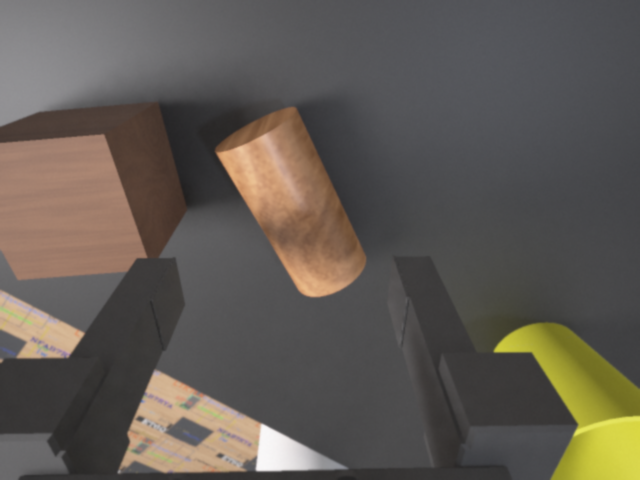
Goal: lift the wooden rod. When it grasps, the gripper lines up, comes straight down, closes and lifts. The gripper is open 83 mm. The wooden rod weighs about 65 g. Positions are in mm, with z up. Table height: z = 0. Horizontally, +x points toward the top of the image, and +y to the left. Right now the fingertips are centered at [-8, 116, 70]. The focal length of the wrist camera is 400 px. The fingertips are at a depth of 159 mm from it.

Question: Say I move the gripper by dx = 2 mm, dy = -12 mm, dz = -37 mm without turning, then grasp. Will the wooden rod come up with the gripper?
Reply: No.

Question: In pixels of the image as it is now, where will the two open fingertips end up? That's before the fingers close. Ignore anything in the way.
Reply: [227, 231] and [401, 230]
